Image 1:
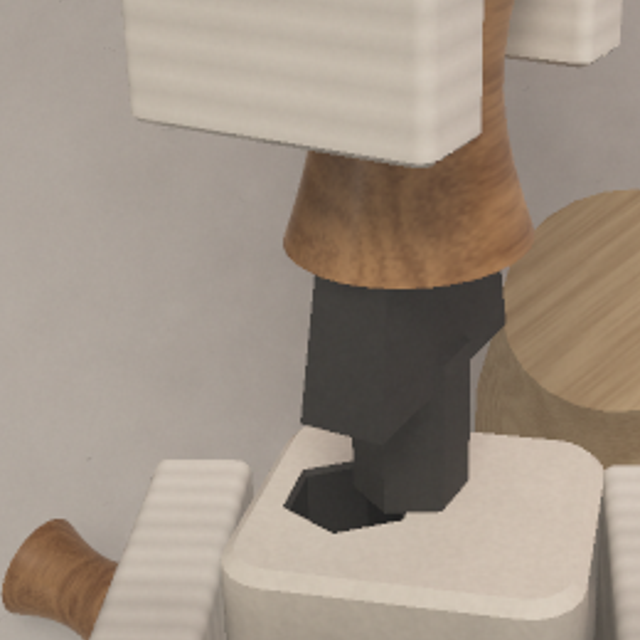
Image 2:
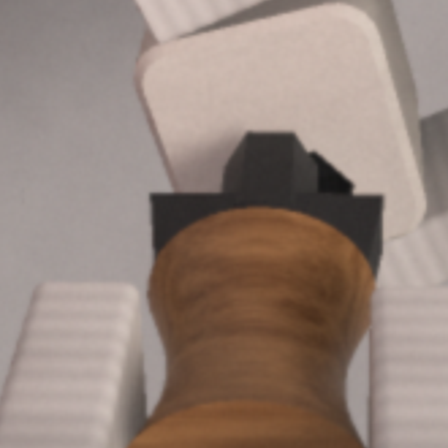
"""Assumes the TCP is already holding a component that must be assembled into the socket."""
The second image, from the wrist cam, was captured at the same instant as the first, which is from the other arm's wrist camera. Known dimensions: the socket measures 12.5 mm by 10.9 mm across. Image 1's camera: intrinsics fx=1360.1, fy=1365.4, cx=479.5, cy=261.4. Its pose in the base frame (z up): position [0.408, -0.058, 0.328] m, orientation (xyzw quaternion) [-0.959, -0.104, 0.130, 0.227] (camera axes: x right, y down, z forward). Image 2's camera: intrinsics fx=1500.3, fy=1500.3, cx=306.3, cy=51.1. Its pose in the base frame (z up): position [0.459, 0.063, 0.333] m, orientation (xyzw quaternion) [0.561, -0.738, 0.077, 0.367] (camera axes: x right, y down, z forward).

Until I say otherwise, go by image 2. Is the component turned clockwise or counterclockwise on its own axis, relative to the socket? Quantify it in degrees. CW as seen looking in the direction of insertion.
Clockwise, 15°
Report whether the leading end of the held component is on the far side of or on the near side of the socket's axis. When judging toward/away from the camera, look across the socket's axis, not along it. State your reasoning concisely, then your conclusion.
Image 2: tip at (271, 164), socket at (301, 196)
Image 1: tip at (411, 486), socket at (351, 494)
Let g be the gap along the axis, d the offset away from image 2's camera, and s the offset to the right in image 2
s ≈ -3.9 mm
In image 2 it looks -3.7 mm out along the axis: 0.54 g + 0.84 d + 0.02 s = -3.7
In image 1 it looks 0.5 mm out along the axis: 0.84 g + 0.3 d - 0.44 s = 0.5
Solving: g = 0.1 mm, d = -4.4 mm
Answer: Near side
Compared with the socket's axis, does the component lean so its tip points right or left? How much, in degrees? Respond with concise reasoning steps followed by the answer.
Tip at (271, 164)
30 mm back along its center line: (260, 316)
If it were straight, that would be at (257, 317)
The difference has a component of 2.8 px right
At about 9.69 px/mm, that's 2.8 / 9.69 = 0.3 mm
Its rear end leans asin(0.3 / 30) = 1° that way, so its tip points left
Answer: Left, 1°
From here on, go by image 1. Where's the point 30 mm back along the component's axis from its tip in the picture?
(410, 200)
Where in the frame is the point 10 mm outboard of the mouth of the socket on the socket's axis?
(349, 403)
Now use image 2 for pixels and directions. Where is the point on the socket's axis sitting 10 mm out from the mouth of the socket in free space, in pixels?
(298, 243)
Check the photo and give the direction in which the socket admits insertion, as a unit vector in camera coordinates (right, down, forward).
[0.03, -0.46, 0.89]
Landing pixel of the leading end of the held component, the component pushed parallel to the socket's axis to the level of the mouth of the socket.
(271, 163)
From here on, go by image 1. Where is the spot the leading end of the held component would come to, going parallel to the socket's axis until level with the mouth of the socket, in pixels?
(411, 487)
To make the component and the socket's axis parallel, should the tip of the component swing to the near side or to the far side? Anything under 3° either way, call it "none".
none
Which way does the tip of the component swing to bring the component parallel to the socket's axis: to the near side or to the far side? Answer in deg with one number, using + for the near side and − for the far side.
+1
